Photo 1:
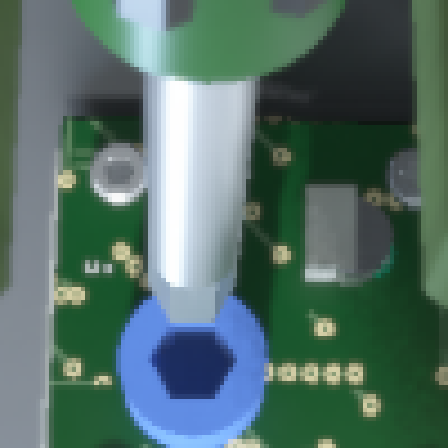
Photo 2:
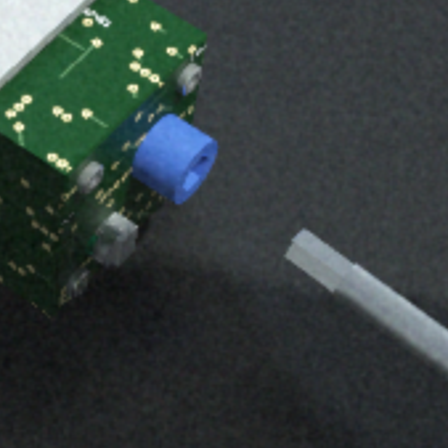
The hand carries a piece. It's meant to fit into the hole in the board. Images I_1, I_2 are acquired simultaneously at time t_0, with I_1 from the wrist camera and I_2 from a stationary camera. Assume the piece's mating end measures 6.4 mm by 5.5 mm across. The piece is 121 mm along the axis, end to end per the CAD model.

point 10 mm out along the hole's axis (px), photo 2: (246, 204)
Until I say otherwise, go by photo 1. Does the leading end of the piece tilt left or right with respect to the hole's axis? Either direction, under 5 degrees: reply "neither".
neither
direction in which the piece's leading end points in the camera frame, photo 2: [-0.74, -0.57, 0.36]
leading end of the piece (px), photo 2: (294, 242)
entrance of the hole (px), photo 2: (196, 172)
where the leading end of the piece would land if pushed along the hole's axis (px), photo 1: (194, 337)
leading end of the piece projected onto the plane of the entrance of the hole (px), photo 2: (194, 179)
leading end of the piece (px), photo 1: (191, 286)
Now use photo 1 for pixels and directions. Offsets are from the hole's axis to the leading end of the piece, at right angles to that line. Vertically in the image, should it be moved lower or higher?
Lower
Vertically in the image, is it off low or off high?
High
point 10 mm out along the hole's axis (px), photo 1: (191, 335)
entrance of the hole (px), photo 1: (193, 359)
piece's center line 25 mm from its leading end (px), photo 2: (423, 337)
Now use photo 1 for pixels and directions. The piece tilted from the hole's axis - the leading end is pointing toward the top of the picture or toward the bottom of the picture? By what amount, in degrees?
down, 5 degrees
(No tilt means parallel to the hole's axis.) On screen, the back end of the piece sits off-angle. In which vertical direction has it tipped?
Up
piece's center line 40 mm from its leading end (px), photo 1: (201, 74)
